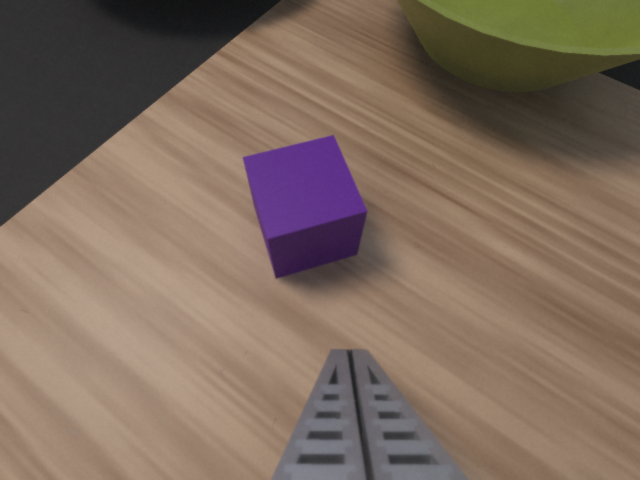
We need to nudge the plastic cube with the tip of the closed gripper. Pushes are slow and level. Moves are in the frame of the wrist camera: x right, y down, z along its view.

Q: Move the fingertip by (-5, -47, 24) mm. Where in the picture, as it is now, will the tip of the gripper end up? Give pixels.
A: (327, 207)

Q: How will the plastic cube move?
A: It slides, and turns counterclockwise by about 15° (seen from above).

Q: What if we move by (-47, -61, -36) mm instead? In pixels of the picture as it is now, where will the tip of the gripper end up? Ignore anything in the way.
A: (115, 110)

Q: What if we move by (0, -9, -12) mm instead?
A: (351, 348)

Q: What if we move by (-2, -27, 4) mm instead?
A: (339, 272)

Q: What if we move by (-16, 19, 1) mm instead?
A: (291, 434)
